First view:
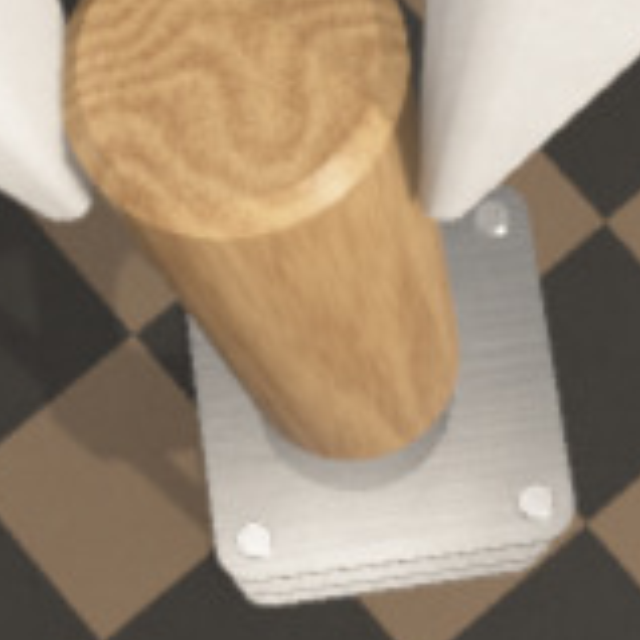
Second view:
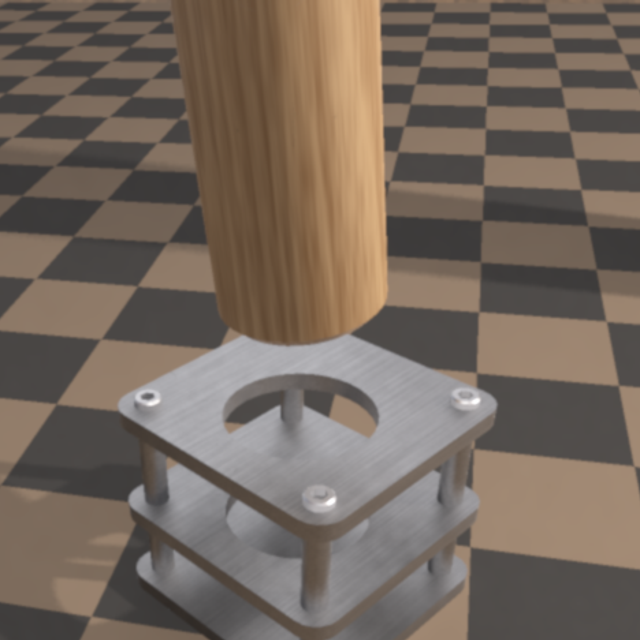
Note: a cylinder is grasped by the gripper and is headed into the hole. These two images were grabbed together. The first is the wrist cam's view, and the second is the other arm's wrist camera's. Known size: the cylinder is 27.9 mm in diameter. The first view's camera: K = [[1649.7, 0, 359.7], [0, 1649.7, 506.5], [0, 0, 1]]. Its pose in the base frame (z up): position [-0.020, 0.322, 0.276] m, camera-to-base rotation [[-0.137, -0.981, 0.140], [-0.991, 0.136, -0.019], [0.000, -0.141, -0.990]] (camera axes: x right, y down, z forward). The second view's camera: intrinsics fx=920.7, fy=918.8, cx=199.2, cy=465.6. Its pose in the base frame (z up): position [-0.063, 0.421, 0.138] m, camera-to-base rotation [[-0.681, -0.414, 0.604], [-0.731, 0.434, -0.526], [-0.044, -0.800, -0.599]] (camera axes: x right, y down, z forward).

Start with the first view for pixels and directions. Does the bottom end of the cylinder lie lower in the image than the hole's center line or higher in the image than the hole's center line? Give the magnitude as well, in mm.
0.0 mm
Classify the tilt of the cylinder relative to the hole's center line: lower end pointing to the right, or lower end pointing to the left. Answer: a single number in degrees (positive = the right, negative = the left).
+6
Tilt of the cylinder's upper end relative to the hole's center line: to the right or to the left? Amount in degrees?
6 degrees left
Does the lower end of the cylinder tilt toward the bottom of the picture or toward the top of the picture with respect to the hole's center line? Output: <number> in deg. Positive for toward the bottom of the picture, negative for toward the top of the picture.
+2
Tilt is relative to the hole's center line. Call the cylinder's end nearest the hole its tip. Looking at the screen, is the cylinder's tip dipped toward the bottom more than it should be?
Yes
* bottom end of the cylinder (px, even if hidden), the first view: (353, 359)
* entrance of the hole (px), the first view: (354, 393)
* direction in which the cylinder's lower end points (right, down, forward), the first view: [0.11, 0.17, 0.98]
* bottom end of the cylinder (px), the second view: (302, 307)
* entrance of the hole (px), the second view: (299, 413)
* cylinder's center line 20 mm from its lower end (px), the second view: (291, 193)
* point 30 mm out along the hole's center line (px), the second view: (303, 259)
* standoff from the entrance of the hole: 21.3 mm
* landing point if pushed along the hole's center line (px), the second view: (299, 413)
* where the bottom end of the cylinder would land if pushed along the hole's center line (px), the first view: (354, 393)
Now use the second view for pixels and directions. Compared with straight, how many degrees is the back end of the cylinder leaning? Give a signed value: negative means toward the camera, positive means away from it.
-2°
